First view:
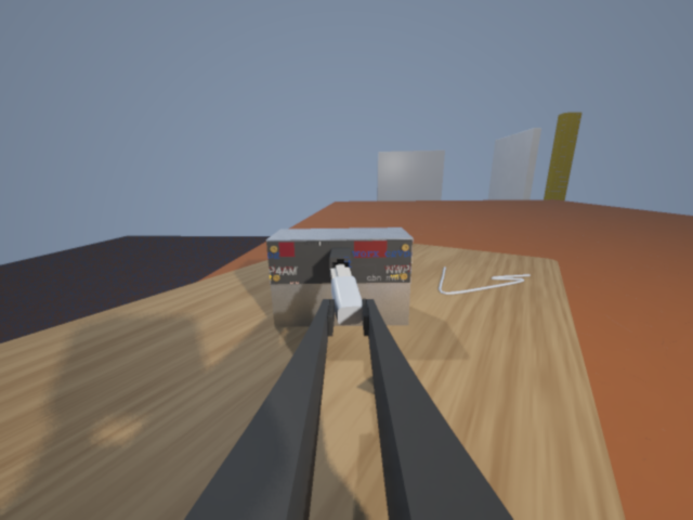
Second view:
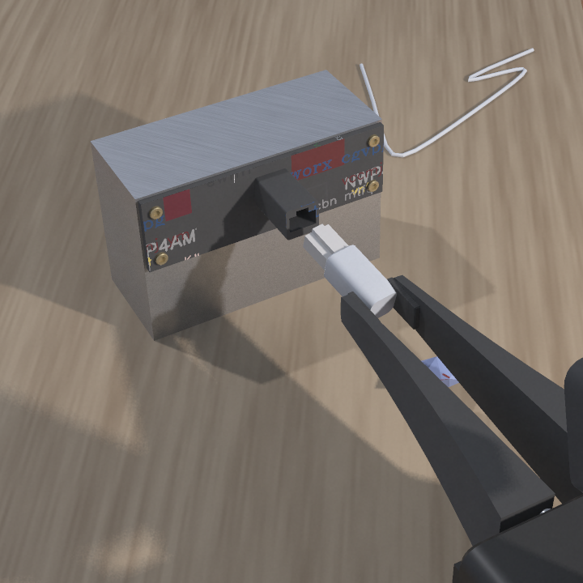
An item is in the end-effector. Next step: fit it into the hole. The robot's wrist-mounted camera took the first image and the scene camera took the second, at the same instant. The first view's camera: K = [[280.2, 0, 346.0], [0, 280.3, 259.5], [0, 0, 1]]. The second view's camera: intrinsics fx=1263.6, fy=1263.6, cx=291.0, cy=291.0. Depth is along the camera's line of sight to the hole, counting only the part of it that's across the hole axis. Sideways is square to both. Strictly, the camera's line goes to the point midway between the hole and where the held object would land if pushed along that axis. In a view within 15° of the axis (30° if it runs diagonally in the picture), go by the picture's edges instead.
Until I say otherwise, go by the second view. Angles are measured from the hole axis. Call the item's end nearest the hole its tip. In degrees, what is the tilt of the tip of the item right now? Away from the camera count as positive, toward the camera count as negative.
-16°

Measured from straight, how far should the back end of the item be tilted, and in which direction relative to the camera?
16°, toward the camera

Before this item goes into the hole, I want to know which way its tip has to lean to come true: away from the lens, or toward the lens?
Away from the lens
